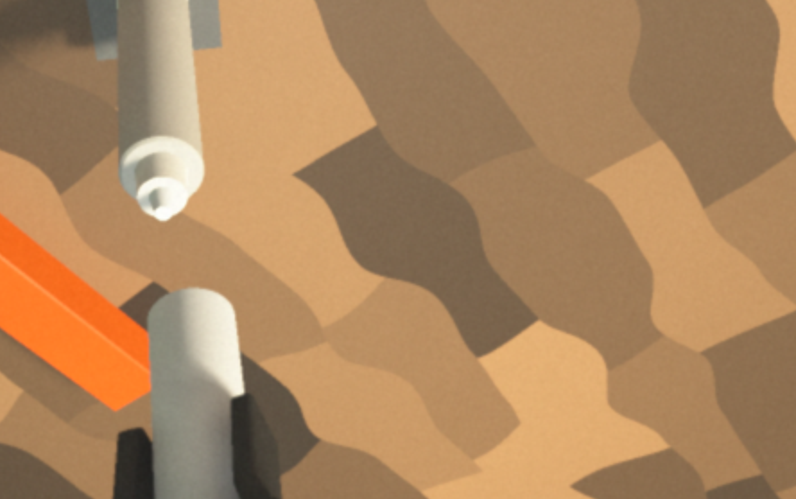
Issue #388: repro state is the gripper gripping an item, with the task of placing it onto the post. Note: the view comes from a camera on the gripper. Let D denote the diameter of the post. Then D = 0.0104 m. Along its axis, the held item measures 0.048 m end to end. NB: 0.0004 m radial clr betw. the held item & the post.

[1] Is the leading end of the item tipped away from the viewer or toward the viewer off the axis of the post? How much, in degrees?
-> away, 0.1 degrees

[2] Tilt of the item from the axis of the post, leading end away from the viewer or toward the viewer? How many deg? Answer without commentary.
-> away, 0.1 degrees

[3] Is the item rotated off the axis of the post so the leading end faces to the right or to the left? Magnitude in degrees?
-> left, 0.3 degrees

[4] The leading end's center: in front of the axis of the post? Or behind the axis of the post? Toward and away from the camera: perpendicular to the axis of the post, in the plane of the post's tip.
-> in front

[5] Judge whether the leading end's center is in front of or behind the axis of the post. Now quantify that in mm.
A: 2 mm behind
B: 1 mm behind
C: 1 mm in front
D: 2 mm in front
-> D

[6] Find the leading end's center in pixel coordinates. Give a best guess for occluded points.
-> (191,319)

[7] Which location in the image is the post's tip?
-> (163,213)

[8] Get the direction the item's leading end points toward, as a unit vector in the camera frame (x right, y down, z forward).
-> [-0.06, -0.72, 0.70]

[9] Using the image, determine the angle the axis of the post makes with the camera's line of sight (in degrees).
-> 39.1 degrees

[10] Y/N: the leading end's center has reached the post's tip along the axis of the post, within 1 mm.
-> no

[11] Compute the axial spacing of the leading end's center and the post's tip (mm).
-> 30 mm

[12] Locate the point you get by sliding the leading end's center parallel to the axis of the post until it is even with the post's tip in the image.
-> (183,205)

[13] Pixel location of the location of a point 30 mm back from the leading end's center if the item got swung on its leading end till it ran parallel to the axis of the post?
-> (201,462)
